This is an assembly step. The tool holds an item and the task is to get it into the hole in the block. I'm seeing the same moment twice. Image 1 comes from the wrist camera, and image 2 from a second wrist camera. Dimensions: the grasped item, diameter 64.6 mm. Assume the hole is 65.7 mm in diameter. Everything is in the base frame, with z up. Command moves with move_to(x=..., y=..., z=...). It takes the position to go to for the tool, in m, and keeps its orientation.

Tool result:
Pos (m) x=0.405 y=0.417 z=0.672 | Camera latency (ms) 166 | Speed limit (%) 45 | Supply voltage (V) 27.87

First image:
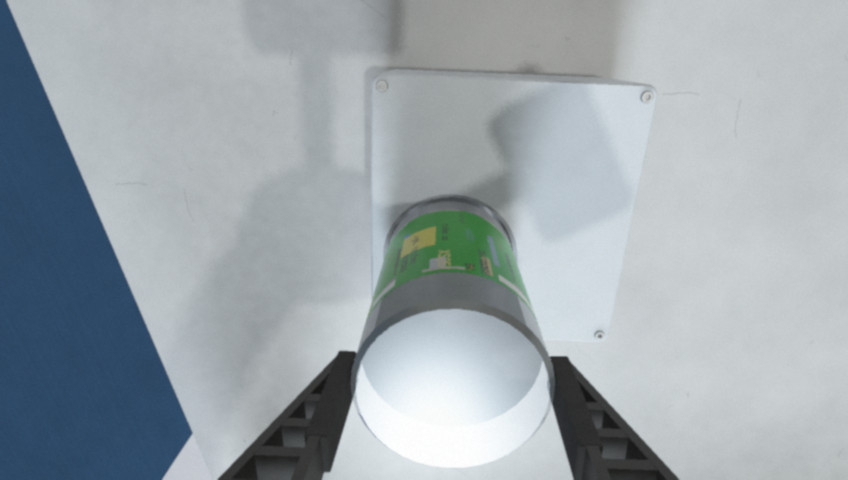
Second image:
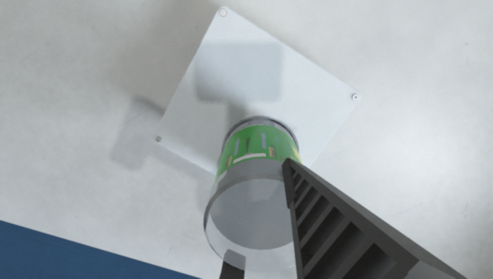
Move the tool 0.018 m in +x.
move_to(x=0.423, y=0.417, z=0.672)
